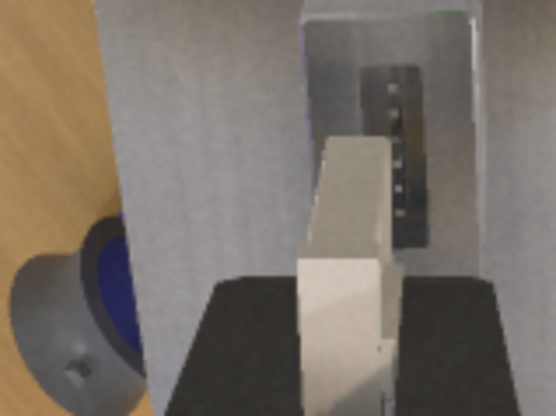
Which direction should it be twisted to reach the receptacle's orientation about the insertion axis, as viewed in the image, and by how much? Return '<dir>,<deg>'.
counterclockwise,2
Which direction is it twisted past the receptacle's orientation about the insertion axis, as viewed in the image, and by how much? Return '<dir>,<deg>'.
clockwise,2
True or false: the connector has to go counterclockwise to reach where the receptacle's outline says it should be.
True.
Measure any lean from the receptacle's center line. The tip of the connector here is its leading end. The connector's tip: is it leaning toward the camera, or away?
toward
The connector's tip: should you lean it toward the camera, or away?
away
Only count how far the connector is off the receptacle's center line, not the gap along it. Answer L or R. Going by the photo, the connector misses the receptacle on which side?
L
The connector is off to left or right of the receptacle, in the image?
Left
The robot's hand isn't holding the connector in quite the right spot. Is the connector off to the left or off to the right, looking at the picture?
It's off to the left.
